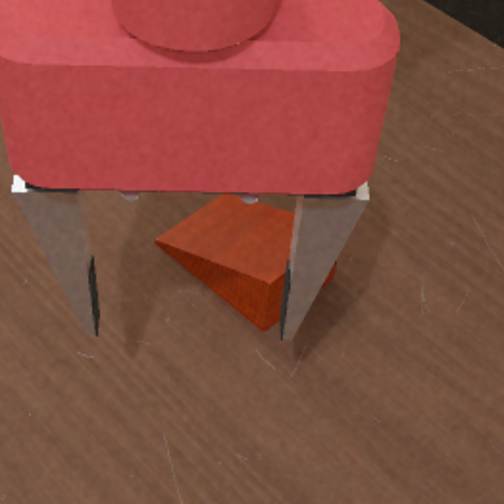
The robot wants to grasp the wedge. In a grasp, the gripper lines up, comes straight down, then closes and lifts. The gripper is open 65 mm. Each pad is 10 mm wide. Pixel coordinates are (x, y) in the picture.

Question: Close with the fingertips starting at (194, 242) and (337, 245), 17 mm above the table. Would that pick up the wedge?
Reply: No.
